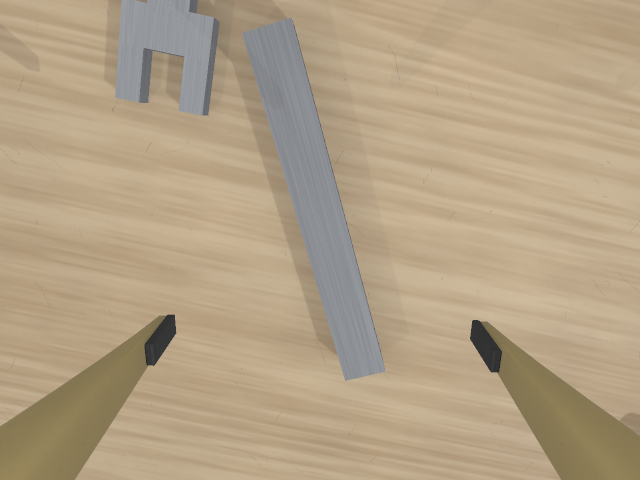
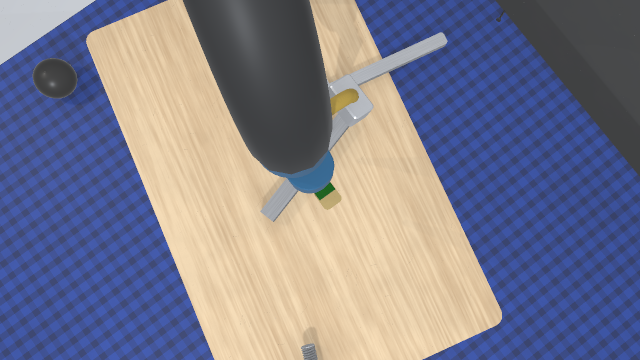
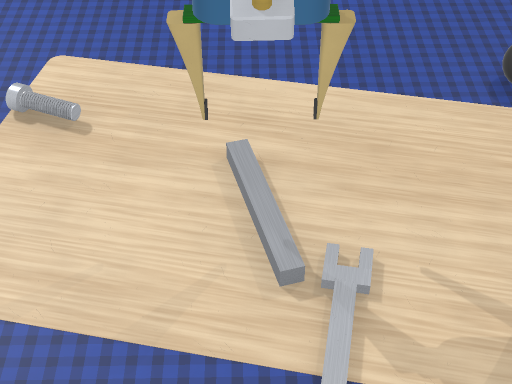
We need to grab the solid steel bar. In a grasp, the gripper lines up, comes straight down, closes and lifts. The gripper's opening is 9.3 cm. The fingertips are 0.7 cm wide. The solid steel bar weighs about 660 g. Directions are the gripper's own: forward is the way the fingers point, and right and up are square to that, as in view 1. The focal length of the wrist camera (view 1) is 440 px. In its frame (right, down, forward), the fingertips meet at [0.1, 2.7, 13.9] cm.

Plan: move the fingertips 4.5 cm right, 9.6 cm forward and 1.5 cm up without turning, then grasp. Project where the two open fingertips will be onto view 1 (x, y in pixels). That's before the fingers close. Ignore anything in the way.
[321, 211] and [502, 214]

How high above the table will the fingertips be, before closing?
1.0 cm

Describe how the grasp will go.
A finger hits the solid steel bar on the way in.

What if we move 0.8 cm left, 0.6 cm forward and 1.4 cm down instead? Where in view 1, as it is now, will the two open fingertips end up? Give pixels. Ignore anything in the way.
[162, 351] and [437, 357]

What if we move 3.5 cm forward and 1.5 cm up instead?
[203, 245] and [445, 249]
